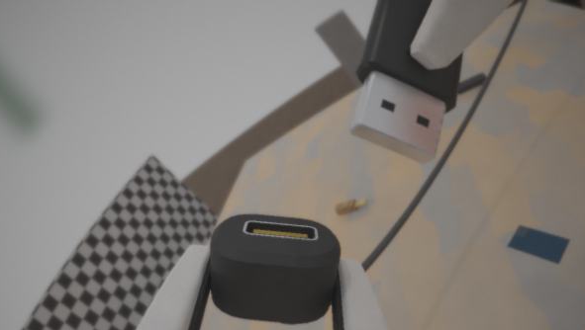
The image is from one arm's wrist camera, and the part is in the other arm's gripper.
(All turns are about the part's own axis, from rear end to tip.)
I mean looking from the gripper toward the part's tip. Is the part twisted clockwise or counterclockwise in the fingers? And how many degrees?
Clockwise, 4 deg

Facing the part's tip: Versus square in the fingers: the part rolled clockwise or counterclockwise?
Counterclockwise

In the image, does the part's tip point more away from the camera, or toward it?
Toward
